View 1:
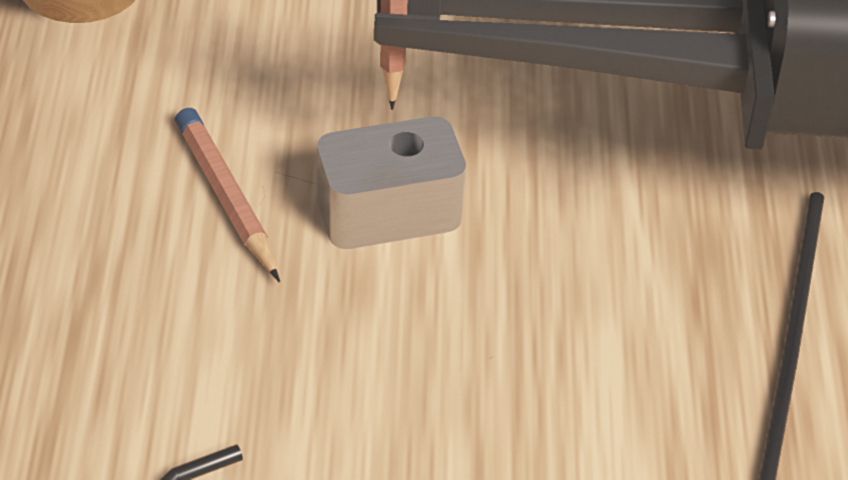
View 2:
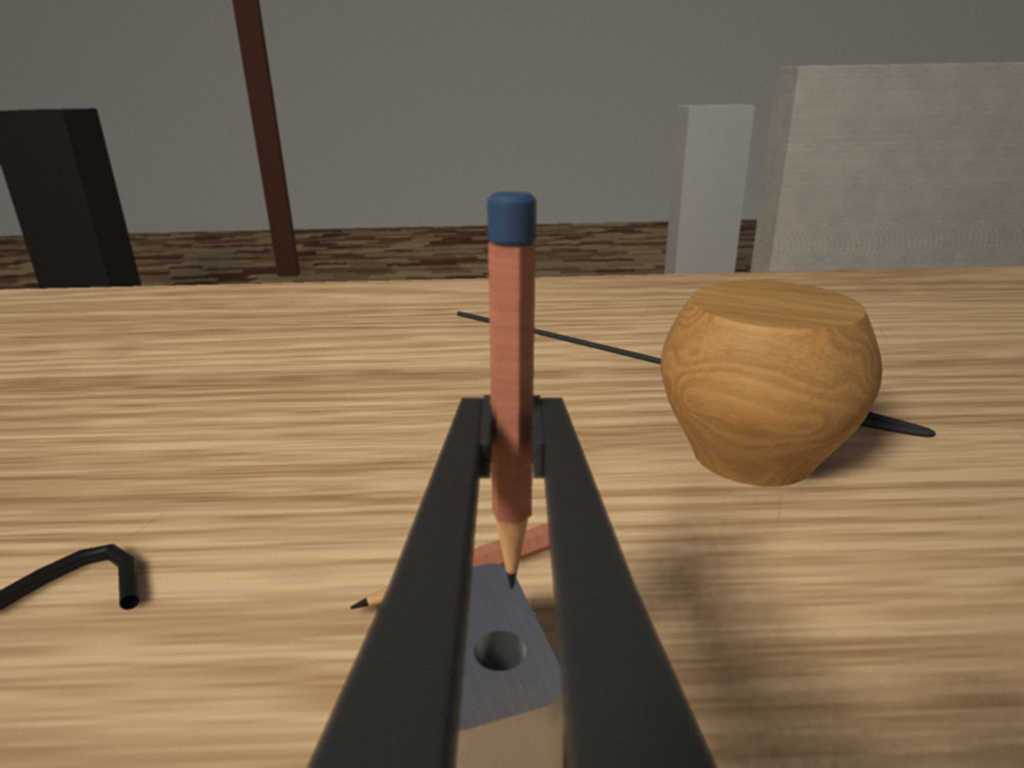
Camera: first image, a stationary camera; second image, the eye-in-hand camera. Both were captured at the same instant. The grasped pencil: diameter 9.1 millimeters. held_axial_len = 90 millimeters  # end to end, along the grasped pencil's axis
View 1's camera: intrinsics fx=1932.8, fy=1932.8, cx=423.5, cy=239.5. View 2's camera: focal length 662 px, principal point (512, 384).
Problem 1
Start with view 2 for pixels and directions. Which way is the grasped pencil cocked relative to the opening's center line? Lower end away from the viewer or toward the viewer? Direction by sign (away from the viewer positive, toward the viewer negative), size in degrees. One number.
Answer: -1

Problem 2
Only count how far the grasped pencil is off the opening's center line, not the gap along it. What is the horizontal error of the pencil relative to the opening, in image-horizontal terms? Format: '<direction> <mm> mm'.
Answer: right 3.2 mm

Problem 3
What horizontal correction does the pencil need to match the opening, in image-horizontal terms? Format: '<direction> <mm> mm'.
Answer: left 3.2 mm

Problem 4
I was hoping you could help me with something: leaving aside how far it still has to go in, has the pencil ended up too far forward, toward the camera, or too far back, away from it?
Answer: back

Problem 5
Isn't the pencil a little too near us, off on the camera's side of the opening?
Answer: No

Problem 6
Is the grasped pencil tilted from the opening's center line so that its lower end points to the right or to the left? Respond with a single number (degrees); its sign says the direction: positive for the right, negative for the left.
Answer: -1

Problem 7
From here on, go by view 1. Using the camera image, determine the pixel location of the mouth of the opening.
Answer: (406, 144)

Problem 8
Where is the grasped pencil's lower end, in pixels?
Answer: (392, 109)

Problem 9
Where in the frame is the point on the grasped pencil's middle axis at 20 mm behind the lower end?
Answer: (392, 66)

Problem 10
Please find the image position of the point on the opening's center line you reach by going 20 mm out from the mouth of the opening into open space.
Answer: (408, 103)

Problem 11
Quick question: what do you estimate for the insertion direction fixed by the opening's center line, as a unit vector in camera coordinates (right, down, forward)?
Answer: [-0.04, 0.67, 0.74]

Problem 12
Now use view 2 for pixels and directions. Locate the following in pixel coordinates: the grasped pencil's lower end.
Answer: (511, 587)

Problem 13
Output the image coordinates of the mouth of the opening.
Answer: (499, 650)

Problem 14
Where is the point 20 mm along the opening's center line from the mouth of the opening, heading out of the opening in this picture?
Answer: (497, 583)

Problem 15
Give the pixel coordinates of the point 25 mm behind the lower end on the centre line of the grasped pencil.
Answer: (511, 497)

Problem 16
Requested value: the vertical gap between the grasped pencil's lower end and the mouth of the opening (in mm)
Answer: 13.7

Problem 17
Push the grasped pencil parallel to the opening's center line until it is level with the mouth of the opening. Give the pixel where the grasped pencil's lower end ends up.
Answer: (512, 631)

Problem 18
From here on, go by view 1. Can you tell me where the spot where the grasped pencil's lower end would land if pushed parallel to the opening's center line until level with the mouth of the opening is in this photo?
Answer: (391, 137)
